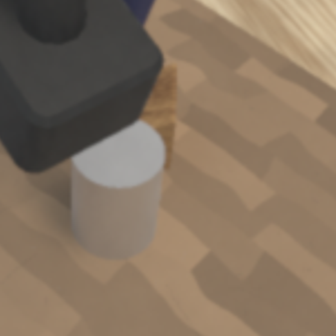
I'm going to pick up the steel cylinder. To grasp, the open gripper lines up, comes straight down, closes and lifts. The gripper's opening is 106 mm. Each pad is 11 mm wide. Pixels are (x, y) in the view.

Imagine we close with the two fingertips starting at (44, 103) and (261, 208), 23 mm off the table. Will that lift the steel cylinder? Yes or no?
No
